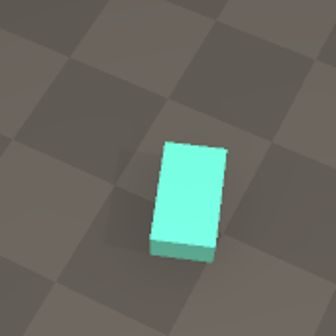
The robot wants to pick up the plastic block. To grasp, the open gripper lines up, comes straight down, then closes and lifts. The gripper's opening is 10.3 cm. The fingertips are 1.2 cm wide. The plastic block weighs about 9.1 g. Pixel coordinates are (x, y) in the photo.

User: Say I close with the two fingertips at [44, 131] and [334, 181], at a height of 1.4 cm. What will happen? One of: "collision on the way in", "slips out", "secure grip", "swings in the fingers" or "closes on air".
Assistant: closes on air
